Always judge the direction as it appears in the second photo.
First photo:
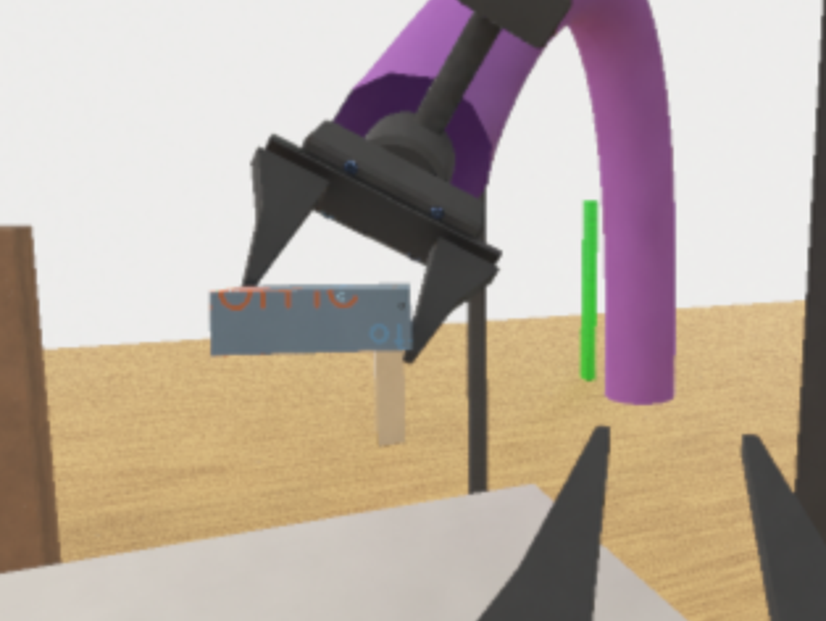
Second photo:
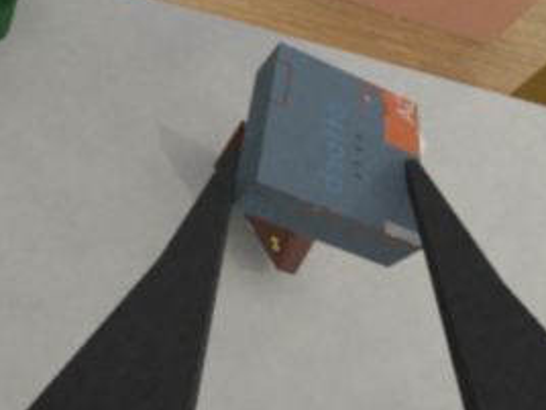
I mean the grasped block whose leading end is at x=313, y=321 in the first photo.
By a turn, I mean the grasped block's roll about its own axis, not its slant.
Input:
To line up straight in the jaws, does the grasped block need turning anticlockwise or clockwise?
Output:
Anticlockwise
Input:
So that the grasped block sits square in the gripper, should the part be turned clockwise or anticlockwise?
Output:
Anticlockwise
